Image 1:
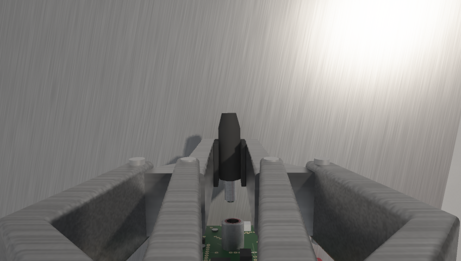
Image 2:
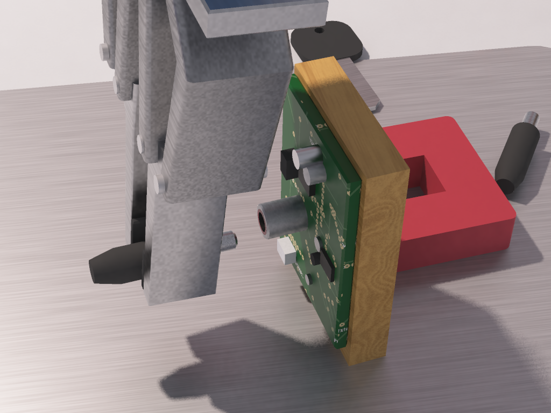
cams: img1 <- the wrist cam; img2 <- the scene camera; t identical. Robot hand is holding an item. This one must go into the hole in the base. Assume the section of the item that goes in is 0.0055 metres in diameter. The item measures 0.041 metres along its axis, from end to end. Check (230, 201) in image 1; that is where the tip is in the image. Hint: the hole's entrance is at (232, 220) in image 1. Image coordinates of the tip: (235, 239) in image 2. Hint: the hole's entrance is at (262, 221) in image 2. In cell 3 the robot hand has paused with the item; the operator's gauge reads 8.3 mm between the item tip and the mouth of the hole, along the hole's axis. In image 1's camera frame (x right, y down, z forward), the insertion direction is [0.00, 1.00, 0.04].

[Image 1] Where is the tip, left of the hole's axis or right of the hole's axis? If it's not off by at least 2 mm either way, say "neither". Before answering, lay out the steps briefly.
Tip at (230, 201), hole at (232, 220)
Gap along the axis ≈ 8.3 mm
Pushed straight in, it lands at (230, 218)
Its miss has a component of 2.1 px left
Scale that way ≈ 2.14 px/mm
Offset = 2.1 / 2.14 = 1.0 mm
Answer: neither
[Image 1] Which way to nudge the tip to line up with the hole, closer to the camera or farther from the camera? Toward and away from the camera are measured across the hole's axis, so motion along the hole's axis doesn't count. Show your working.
Image 1: tip at (230, 201), hole at (232, 220)
Image 2: tip at (235, 239), hole at (262, 221)
Let g be the gap along the axis, d the offset away from image 1's camera, and s the offset to the right in image 1
s ≈ -1.0 mm
In image 1 it looks 8.9 mm out along the axis: 0.94 g + 0.33 d = 8.9
In image 2 it looks 3.0 mm across the axis (down is positive): 0.69 d - 0.72 s = 3.0
Solving: g = 8.3 mm, d = 3.3 mm
Answer: closer
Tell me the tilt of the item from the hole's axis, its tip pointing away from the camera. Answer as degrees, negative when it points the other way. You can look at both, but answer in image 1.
2
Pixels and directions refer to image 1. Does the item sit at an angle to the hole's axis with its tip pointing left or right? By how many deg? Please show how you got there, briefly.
Tip at (230, 201)
30 mm back along its center line: (229, 137)
If it were straight, that would be at (230, 137)
The difference has a component of 1.1 px left
At about 2.15 px/mm, that's 1.1 / 2.15 = 0.5 mm
Its rear end leans asin(0.5 / 30) = 1° that way, so its tip points right
Answer: 1° right
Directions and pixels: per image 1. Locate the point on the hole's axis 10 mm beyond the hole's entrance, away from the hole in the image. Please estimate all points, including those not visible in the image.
(232, 199)
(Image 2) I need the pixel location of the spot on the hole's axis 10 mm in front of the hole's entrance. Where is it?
(228, 229)
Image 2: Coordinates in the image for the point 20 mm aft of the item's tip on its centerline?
(167, 254)
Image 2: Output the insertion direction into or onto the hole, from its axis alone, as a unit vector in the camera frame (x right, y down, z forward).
[0.94, -0.22, 0.26]
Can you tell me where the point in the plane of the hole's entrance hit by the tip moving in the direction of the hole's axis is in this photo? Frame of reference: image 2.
(263, 232)
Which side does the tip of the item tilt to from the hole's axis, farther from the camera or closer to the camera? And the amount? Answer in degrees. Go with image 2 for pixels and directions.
2° farther
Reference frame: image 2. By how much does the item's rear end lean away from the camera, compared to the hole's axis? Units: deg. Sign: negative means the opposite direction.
-2
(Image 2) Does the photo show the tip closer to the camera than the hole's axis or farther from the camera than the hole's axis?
farther
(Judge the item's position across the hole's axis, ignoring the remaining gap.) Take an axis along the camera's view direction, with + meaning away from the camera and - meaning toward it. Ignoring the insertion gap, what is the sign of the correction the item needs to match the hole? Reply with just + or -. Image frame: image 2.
-
